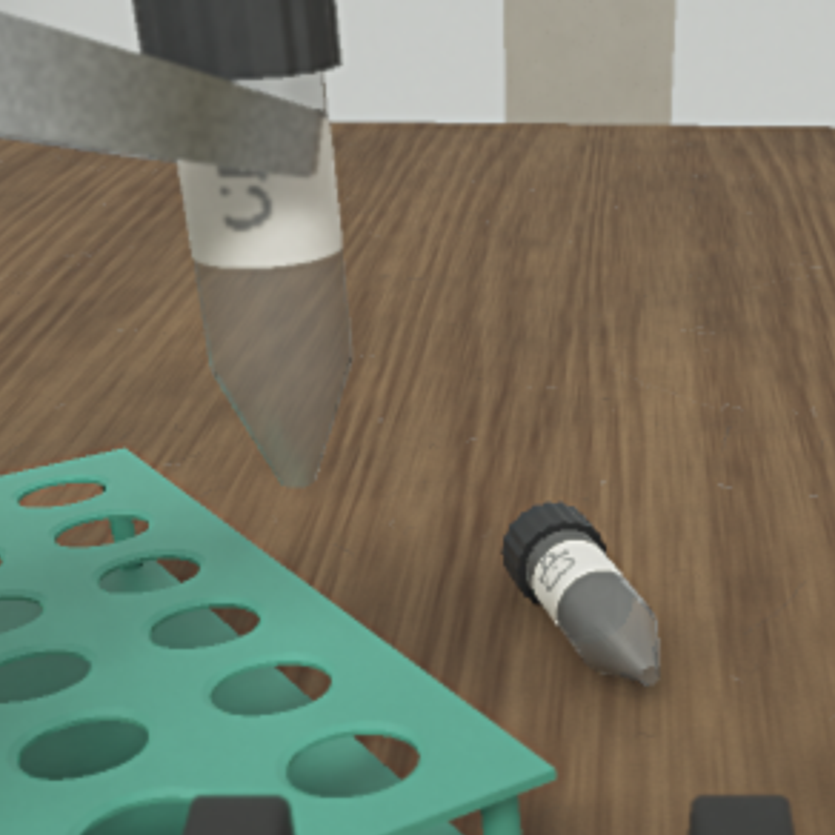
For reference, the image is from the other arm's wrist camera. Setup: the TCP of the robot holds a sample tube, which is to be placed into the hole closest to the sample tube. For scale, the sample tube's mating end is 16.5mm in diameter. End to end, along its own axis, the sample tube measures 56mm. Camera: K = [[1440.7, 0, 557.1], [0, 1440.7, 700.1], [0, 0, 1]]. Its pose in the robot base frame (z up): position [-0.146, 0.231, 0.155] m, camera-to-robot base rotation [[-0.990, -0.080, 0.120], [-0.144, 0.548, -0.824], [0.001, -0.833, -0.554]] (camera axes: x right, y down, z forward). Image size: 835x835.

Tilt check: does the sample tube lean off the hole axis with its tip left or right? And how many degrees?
1° left
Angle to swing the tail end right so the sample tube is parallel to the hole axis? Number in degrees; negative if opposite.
-1
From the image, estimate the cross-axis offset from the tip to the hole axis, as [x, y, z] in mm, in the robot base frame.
[-3.0, 3.8, 0.6]
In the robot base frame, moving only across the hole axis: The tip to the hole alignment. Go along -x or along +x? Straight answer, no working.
-x
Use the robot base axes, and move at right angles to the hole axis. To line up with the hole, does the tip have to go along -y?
no
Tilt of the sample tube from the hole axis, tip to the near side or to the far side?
far side
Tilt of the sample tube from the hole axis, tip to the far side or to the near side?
far side
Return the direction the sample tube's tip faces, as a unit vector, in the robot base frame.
[-0.04, 0.05, -1.00]
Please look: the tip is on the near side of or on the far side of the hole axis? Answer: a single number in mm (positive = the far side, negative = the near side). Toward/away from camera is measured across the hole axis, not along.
4.6
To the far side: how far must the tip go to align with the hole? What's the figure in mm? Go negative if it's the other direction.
-4.6
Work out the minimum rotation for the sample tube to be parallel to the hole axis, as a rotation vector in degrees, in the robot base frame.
[2, 2, 0]
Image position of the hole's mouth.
(352, 757)
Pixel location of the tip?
(297, 481)
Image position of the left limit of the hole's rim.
(284, 768)
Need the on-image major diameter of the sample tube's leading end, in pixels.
34
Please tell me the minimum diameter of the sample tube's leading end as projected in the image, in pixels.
12
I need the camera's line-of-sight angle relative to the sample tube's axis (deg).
69
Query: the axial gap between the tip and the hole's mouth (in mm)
36.3
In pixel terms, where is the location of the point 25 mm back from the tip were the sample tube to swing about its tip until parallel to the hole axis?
(265, 270)
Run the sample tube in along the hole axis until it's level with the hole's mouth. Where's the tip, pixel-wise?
(338, 742)
